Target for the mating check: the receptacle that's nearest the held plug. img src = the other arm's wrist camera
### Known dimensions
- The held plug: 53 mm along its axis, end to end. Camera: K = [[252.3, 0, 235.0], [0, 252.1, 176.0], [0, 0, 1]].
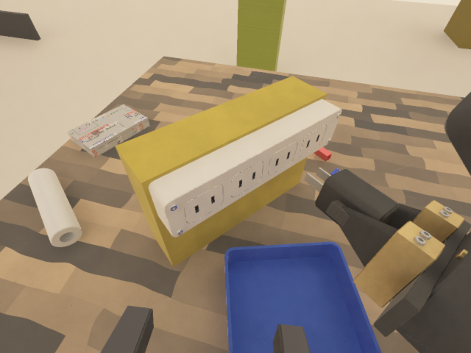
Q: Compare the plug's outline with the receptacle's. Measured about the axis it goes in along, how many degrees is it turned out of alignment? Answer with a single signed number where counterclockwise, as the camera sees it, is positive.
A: -8.9 degrees
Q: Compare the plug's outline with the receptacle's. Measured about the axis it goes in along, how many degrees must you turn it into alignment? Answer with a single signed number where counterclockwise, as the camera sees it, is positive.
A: +8.9 degrees
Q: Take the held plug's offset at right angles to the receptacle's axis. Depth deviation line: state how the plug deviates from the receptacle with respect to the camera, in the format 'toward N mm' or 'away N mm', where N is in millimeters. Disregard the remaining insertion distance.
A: toward 9 mm
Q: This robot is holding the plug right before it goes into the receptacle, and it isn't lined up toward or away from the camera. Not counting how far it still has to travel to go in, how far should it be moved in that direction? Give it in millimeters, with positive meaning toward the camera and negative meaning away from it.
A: -9 mm
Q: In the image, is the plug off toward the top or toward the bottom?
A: Top
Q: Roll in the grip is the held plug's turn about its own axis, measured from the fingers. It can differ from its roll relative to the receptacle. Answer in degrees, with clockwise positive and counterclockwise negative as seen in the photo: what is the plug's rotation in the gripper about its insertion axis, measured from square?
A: -9.4°
